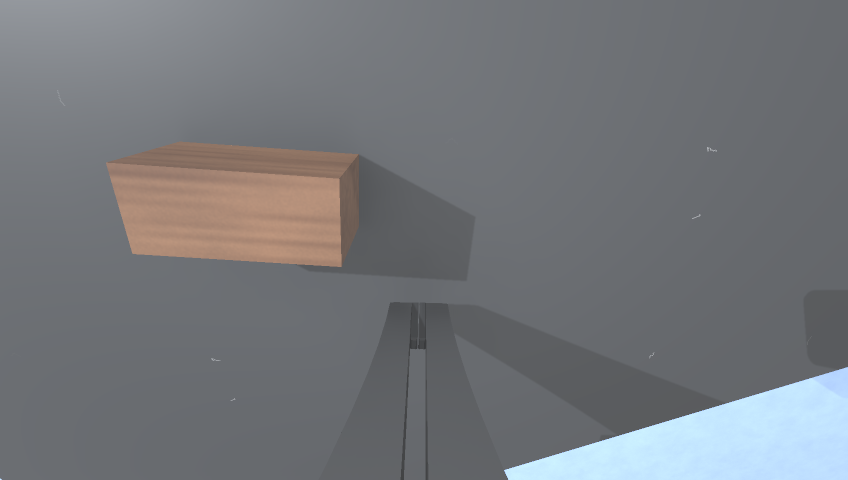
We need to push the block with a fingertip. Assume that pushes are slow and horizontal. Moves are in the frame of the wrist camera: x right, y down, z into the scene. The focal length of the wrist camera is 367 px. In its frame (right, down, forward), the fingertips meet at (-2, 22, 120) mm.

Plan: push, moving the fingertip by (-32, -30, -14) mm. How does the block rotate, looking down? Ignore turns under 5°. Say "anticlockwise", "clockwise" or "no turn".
anticlockwise

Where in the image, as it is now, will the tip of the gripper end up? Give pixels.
(308, 212)
